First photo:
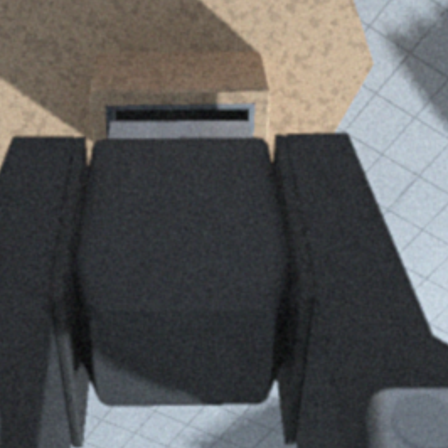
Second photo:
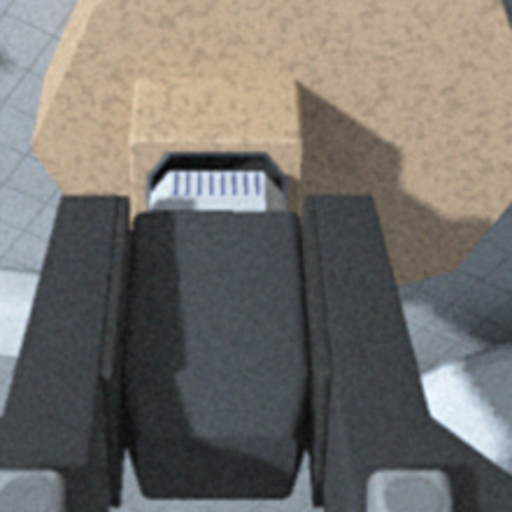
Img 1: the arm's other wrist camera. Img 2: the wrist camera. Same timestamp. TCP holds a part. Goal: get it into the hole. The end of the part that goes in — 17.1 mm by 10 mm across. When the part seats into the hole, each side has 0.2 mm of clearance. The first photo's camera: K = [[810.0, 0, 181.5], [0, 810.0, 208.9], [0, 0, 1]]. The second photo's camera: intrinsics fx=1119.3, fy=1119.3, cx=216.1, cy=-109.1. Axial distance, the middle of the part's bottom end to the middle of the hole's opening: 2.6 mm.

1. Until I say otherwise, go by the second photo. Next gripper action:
It's lined up and straight, so push it straight in.
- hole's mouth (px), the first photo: (180,145)
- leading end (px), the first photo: (180,155)
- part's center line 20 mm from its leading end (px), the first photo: (181,251)
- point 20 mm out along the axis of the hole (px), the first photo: (182,236)
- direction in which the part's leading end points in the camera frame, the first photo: [-0.01, -0.56, 0.83]
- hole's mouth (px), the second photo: (216,183)
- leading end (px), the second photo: (216,198)
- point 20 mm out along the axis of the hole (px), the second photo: (215,312)
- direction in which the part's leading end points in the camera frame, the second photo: [0.00, -0.54, 0.84]
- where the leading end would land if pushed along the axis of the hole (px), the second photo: (216,182)
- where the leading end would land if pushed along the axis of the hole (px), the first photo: (180,145)

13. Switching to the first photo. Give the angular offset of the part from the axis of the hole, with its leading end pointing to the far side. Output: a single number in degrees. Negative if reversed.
0
